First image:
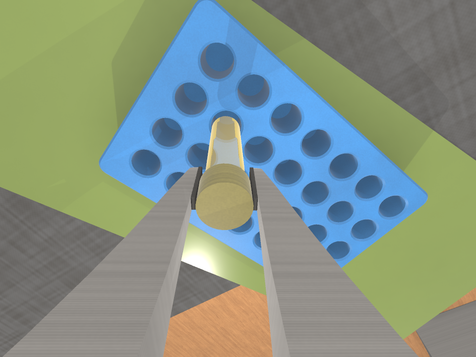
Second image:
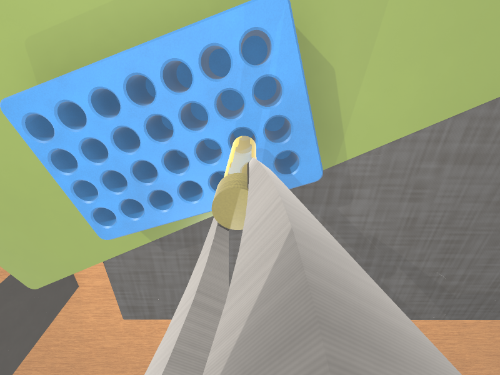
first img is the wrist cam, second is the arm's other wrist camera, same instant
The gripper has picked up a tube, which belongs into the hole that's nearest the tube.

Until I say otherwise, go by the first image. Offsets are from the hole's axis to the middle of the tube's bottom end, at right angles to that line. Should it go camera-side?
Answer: No.
